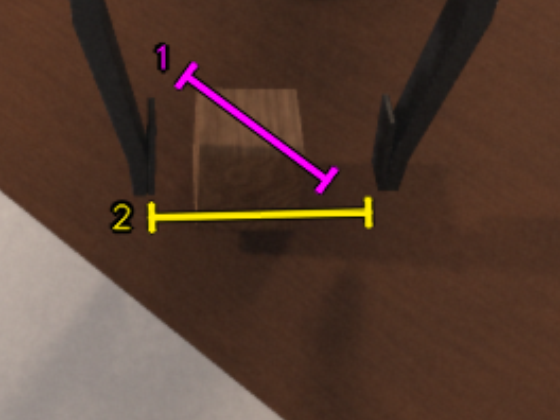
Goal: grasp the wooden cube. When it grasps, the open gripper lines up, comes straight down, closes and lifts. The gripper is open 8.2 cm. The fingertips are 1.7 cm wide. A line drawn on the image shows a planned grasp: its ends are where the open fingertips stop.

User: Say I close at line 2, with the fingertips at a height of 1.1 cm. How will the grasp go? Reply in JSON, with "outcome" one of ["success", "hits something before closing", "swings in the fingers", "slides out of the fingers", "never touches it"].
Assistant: {"outcome": "success"}
